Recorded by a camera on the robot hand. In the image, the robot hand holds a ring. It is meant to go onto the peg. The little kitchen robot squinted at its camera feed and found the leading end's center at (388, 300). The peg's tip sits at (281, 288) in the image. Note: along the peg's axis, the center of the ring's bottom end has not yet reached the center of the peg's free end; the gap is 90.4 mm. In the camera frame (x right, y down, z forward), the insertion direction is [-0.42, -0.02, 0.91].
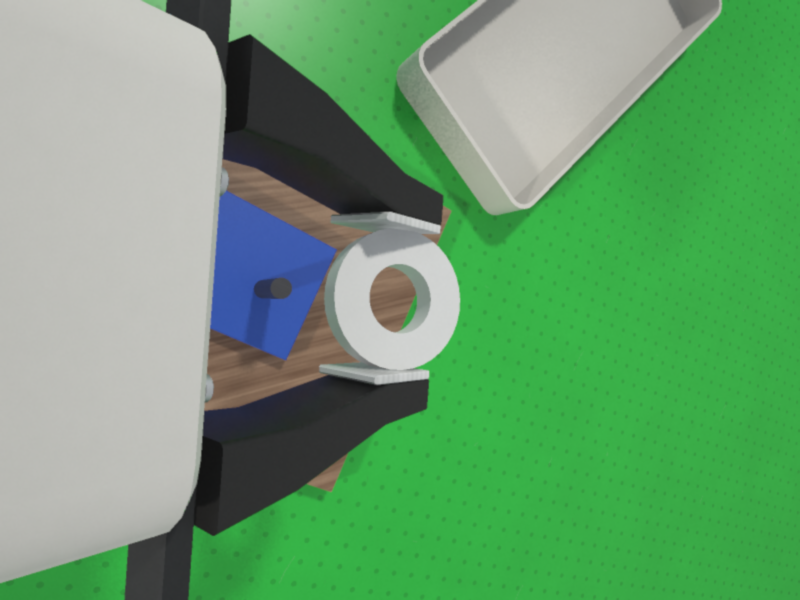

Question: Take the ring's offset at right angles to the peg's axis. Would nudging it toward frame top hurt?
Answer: No

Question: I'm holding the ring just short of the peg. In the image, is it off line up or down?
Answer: down

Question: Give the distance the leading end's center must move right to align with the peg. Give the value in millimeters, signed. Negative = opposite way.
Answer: -9

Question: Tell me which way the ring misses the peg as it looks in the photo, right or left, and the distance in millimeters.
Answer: Right, 9 millimeters

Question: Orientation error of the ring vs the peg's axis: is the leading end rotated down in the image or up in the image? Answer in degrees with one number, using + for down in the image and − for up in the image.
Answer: 4

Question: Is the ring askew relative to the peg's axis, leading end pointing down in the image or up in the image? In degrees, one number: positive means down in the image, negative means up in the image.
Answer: 4
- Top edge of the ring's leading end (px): (386, 232)
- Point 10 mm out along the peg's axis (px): (286, 288)
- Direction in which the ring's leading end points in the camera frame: [-0.48, 0.04, 0.88]
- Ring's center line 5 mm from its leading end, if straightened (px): (395, 300)
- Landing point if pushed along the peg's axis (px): (303, 298)
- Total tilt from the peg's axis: 5°
